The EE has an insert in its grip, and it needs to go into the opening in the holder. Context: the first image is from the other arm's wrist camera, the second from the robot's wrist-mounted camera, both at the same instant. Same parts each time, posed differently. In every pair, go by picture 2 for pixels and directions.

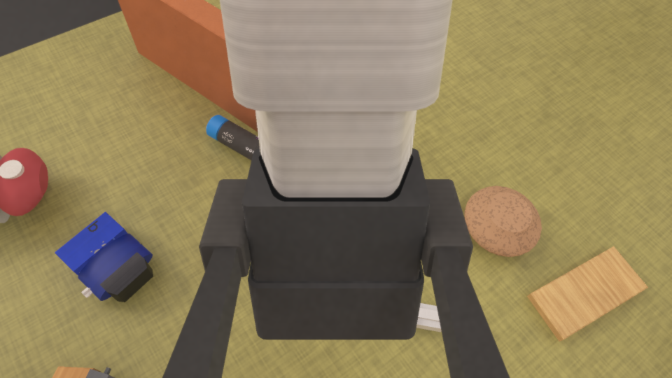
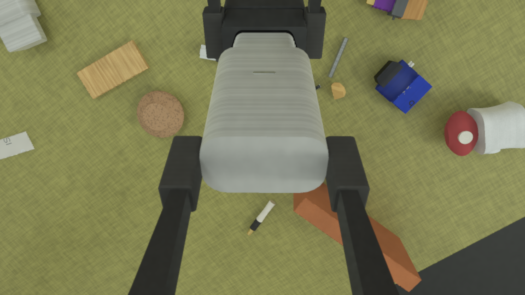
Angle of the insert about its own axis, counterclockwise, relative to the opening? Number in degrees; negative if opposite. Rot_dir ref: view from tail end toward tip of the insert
0
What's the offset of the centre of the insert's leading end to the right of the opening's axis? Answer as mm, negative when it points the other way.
0.0
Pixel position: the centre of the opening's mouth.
(264, 48)
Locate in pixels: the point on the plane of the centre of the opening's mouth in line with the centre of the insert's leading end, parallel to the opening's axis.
(264, 49)
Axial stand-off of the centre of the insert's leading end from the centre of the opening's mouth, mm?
0.1 mm

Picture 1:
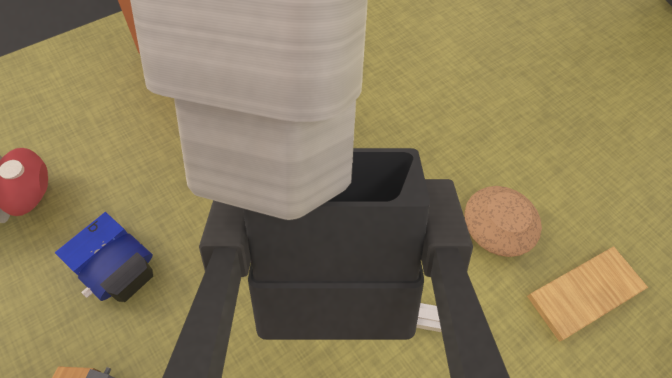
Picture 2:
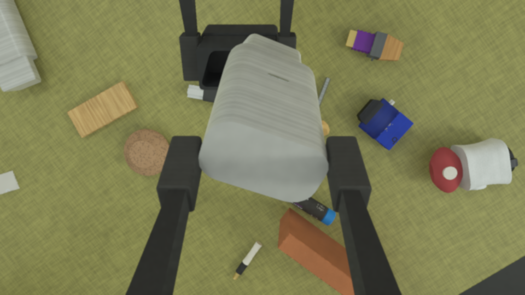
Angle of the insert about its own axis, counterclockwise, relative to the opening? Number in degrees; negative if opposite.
-21
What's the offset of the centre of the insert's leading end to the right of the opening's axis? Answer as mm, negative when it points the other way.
15.6
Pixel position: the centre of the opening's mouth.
(237, 69)
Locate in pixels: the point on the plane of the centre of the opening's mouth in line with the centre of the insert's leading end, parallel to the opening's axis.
(269, 56)
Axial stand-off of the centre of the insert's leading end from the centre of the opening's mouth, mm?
2.0 mm

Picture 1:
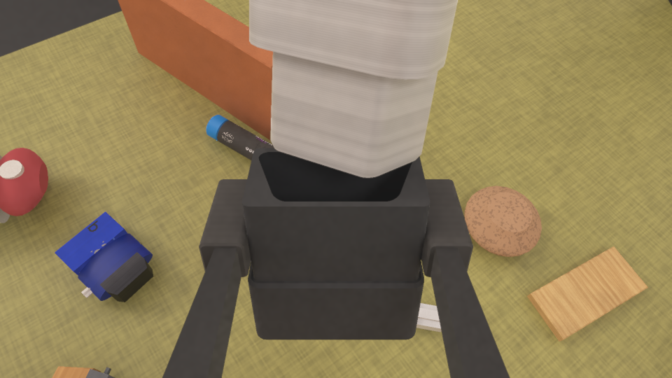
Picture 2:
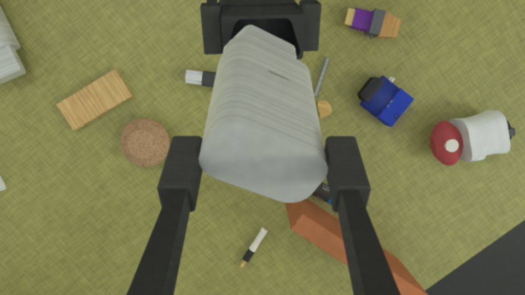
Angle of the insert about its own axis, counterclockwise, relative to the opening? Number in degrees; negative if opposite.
-27
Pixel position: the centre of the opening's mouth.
(263, 38)
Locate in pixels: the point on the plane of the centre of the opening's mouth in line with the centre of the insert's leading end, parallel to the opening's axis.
(263, 47)
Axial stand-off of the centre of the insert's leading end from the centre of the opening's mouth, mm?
4.0 mm

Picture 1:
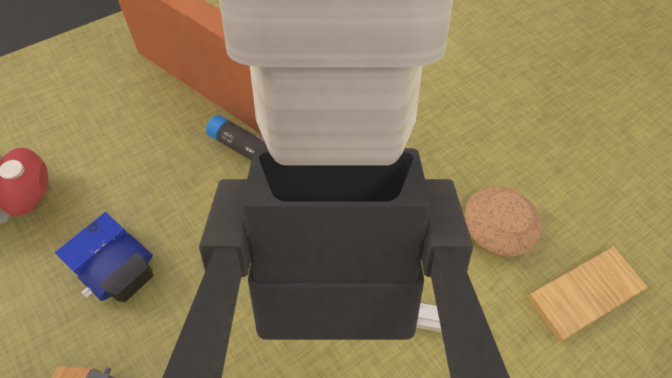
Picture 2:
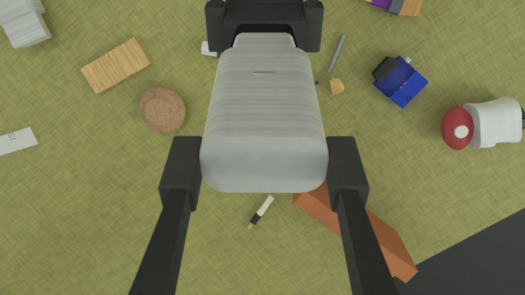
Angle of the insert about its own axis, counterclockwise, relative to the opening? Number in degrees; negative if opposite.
0
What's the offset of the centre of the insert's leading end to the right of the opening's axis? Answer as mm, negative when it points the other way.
0.0
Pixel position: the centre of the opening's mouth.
(264, 42)
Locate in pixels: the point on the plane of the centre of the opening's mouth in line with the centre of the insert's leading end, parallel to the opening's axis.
(264, 42)
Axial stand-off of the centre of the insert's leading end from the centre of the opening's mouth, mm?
8.9 mm

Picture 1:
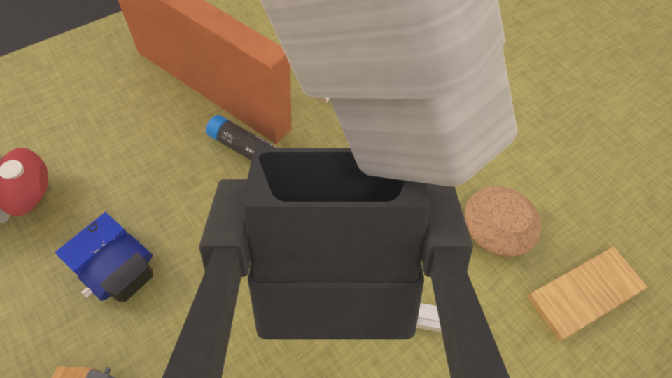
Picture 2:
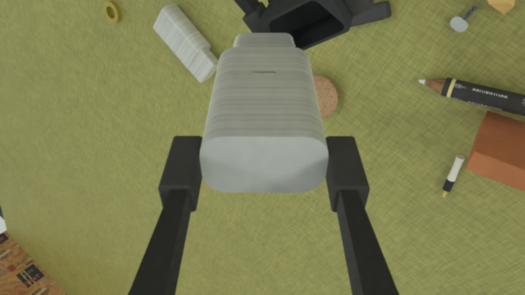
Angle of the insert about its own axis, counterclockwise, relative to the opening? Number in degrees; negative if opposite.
-35
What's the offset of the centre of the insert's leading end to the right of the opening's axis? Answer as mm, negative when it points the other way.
-11.2
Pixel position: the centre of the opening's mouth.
(300, 28)
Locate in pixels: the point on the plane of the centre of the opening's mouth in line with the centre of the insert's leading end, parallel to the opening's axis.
(267, 42)
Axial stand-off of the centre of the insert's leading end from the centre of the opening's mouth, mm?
5.8 mm
